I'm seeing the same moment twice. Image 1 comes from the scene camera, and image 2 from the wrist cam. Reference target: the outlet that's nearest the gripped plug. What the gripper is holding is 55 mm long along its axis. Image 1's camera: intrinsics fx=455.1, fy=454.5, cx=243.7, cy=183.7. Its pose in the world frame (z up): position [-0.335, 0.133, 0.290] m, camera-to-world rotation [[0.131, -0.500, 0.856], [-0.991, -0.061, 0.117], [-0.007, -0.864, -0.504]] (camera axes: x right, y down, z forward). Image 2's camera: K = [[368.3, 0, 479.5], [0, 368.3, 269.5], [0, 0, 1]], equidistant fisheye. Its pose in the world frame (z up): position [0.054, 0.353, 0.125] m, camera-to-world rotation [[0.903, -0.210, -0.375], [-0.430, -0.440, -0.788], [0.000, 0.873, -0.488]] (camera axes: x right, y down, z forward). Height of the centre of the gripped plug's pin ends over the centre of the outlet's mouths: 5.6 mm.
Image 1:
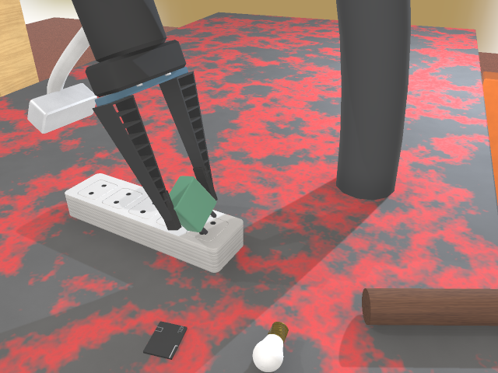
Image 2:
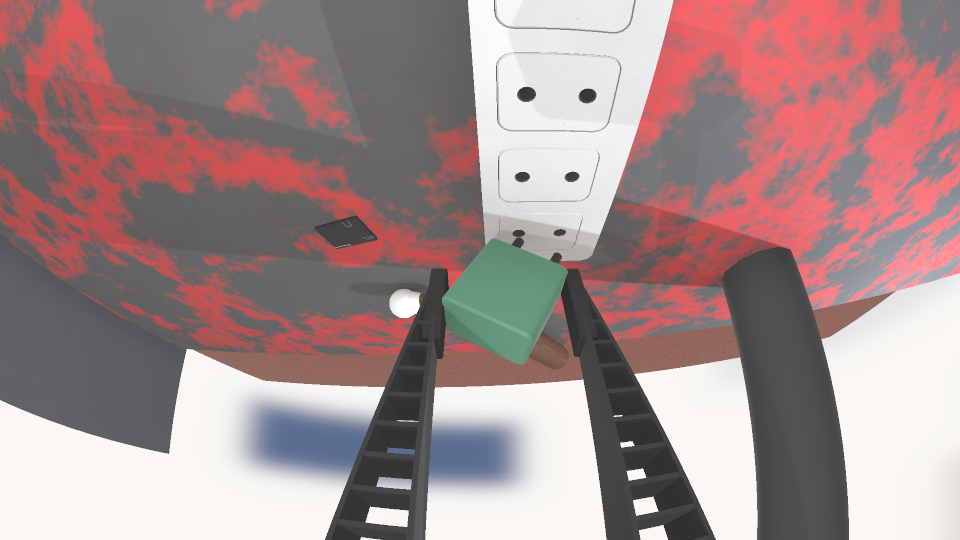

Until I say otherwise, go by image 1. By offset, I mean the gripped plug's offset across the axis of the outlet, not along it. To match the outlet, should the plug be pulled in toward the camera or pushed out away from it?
Pushed out
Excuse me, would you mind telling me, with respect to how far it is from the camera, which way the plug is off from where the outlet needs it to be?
Too near the camera
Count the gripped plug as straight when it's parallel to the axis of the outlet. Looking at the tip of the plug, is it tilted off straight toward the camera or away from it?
Away
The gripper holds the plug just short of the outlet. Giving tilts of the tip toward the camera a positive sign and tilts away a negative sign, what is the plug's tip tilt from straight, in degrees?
-13°
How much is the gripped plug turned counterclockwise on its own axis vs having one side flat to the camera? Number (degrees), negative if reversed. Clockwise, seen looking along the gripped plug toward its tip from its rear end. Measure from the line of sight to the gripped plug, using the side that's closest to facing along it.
25
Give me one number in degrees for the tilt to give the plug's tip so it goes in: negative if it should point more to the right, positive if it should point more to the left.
+30°
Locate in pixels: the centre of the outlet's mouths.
[207, 227]
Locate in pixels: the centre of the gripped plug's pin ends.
[210, 224]
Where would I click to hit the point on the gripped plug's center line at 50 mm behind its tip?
[180, 194]
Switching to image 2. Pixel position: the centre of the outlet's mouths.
[539, 233]
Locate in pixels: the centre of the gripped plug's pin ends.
[538, 248]
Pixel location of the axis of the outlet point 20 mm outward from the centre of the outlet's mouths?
[543, 271]
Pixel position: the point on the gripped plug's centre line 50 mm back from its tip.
[489, 324]
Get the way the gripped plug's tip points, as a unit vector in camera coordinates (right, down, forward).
[0.47, -0.60, 0.65]
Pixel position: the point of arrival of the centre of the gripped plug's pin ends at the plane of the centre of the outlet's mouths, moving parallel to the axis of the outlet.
[537, 238]
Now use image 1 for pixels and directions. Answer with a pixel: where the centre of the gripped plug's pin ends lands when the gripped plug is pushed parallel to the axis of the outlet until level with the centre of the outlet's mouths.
[211, 229]
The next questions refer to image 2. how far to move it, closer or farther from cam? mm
closer, 4 mm
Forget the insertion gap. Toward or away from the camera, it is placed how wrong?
Too far away from the camera
